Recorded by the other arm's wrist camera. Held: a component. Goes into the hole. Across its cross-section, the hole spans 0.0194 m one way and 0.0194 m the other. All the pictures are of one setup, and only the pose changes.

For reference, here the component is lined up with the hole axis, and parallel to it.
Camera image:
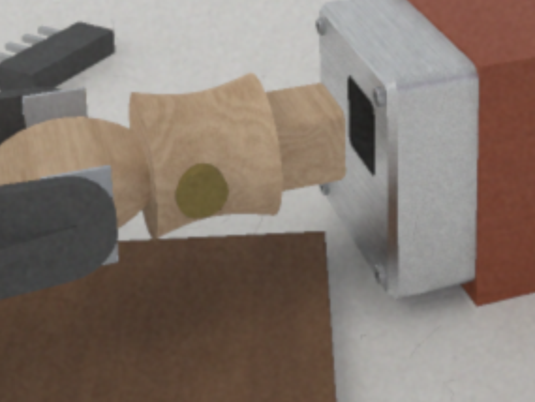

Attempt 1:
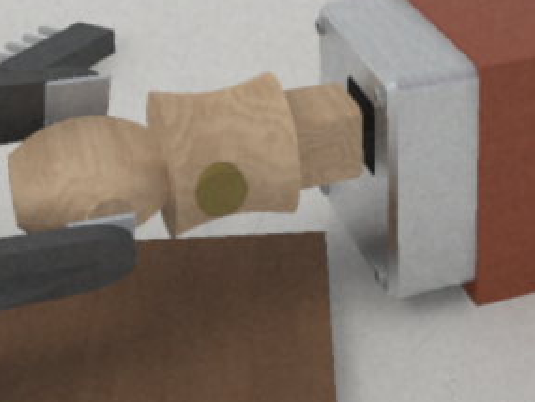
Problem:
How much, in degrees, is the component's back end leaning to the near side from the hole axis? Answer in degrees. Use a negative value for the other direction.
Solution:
0
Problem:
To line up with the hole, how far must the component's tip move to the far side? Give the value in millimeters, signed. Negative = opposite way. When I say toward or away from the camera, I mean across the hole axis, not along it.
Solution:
-0.2
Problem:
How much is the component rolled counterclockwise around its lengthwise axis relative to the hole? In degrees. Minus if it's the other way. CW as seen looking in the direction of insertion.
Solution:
0
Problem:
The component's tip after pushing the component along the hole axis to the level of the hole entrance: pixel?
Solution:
(361, 126)
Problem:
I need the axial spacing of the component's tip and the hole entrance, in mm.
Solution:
2.8 mm
